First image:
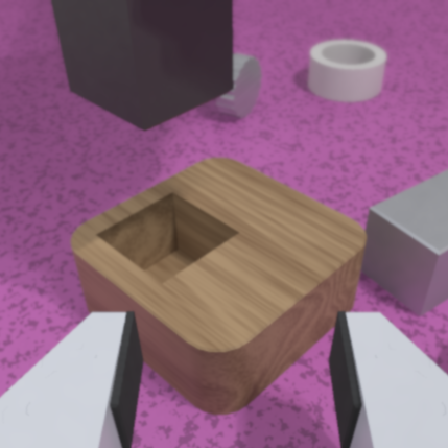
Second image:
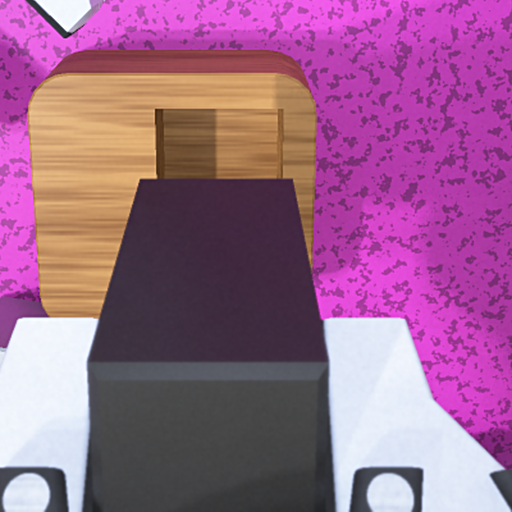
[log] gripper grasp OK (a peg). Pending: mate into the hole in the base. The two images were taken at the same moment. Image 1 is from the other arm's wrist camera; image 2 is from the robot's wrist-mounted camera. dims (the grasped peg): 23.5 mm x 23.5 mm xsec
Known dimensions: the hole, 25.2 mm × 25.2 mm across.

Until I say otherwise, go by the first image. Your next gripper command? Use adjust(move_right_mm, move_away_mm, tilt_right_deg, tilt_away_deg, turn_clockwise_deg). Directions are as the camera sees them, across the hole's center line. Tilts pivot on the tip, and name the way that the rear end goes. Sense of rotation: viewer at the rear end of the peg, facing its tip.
adjust(0.0, 0.0, 0, 0, 0)
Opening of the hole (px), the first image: (167, 233)
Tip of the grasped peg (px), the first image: (152, 95)
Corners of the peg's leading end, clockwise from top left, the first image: (79, 96), (158, 65), (225, 94), (144, 131)
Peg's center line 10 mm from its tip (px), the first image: (147, 46)
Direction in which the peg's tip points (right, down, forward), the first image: [0.01, 0.76, 0.65]
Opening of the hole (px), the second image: (219, 169)
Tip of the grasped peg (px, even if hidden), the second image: (216, 245)
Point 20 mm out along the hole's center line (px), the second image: (218, 207)
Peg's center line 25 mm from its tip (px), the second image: (213, 324)
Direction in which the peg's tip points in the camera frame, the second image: [0.00, -0.29, 0.96]
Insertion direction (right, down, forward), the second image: [0.00, -0.28, 0.96]
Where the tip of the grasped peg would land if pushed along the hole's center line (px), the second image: (219, 169)
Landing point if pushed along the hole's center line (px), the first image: (167, 233)
